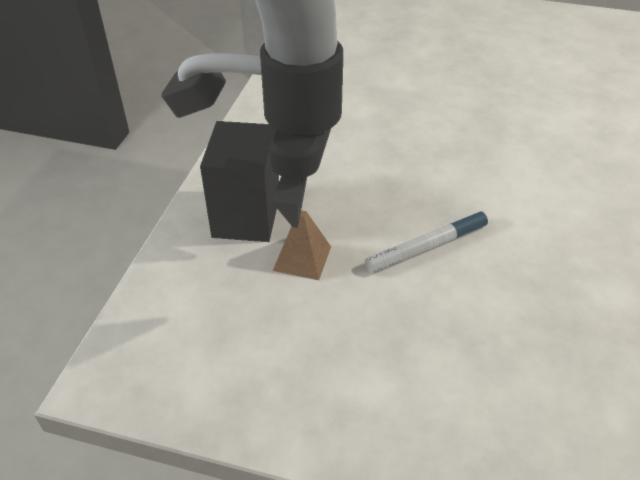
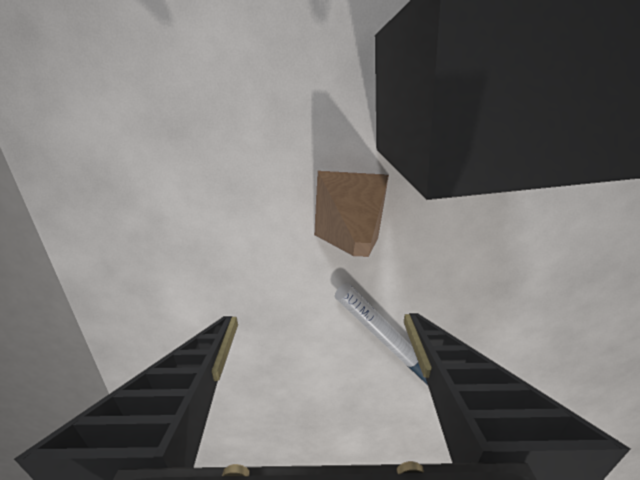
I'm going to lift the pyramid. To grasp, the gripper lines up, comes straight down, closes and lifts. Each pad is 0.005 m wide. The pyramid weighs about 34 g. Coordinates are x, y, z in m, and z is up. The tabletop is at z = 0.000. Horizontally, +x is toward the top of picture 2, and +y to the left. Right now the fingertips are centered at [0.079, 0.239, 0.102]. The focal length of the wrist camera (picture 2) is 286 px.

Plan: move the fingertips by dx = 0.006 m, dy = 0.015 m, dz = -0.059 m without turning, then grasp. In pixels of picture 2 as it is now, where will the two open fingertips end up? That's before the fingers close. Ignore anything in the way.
[234, 238] and [350, 236]

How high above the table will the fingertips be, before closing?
0.043 m

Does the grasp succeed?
No.
